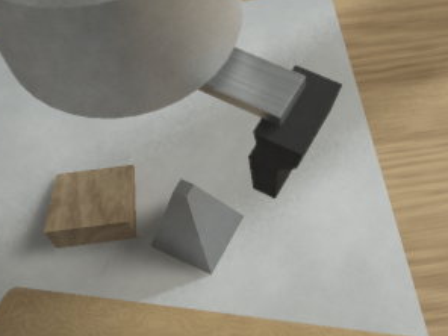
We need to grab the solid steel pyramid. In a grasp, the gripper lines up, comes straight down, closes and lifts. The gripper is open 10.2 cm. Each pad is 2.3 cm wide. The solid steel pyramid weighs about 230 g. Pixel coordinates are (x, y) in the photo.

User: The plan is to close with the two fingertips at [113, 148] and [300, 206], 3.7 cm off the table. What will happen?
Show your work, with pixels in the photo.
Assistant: Way in: clear.
The fingers overlap it by 1.6 cm from their tips.
Width at the pads: 1.6 cm
Once gripped, the pads press on it about 15° from head-on.
Weight: about 230 g
Center of mass: [193, 218], 0.6 cm horizontally from the middle of where it's gripped
The pads can hold that.
Answer: It's held firmly, and lifts cleanly.
